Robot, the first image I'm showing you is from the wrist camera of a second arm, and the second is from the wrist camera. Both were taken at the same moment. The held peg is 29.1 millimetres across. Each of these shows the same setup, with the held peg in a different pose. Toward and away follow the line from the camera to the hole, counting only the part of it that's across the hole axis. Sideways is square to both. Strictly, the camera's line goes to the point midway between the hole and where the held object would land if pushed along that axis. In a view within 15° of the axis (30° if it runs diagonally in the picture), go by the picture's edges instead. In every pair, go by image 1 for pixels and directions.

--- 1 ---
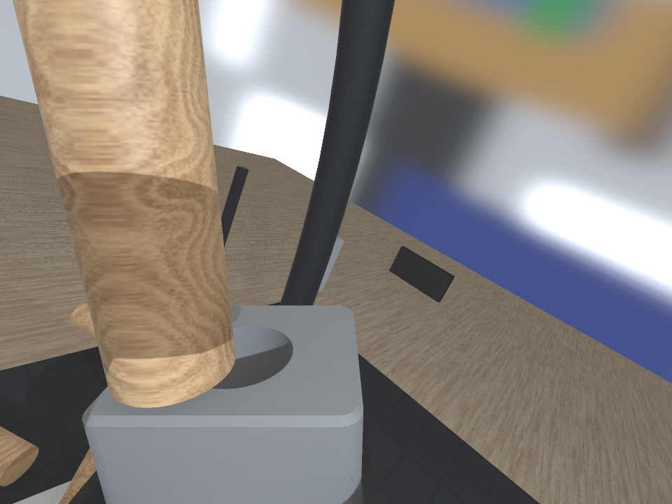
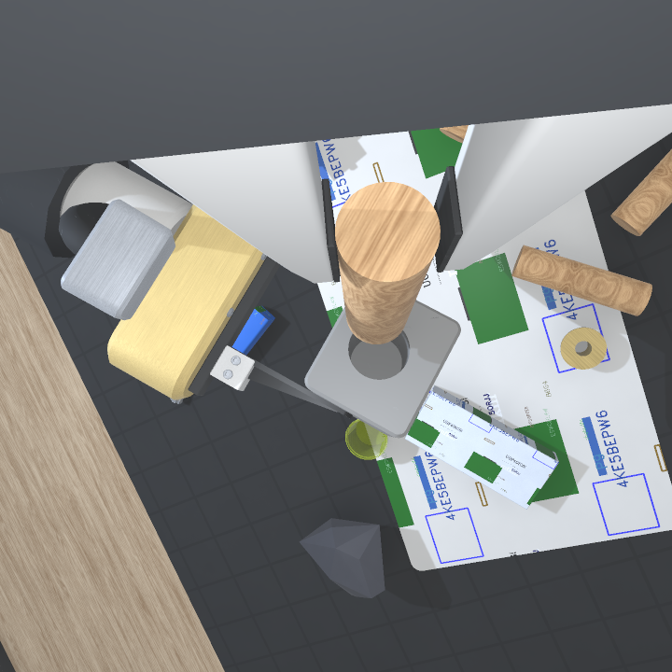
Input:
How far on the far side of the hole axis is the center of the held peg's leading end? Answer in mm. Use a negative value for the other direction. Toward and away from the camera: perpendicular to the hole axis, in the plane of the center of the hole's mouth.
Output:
-2.8
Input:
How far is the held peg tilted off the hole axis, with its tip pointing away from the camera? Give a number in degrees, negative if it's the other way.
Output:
0
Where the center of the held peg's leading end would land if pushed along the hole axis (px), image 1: (177, 373)
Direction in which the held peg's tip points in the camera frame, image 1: [0.00, 0.95, 0.32]

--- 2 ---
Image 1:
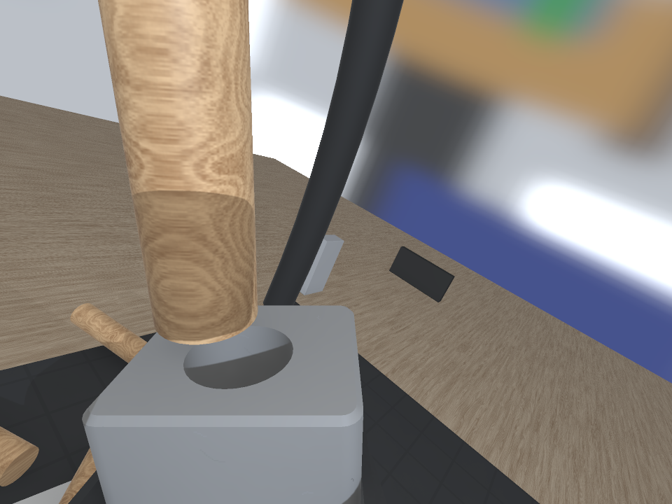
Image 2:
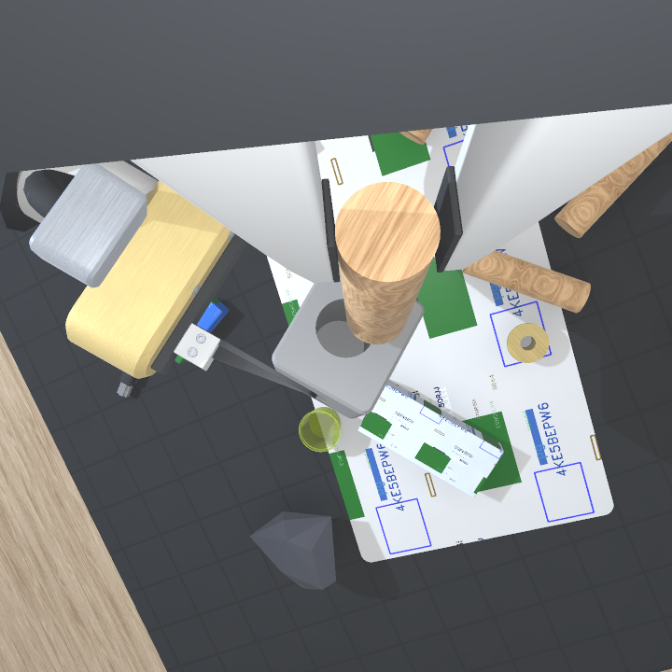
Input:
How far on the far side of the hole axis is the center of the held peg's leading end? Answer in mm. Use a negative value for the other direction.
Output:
13.2
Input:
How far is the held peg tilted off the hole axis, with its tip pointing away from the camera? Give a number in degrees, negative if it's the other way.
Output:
6
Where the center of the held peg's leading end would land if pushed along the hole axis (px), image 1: (210, 334)
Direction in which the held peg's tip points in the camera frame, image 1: [-0.06, 0.92, 0.40]
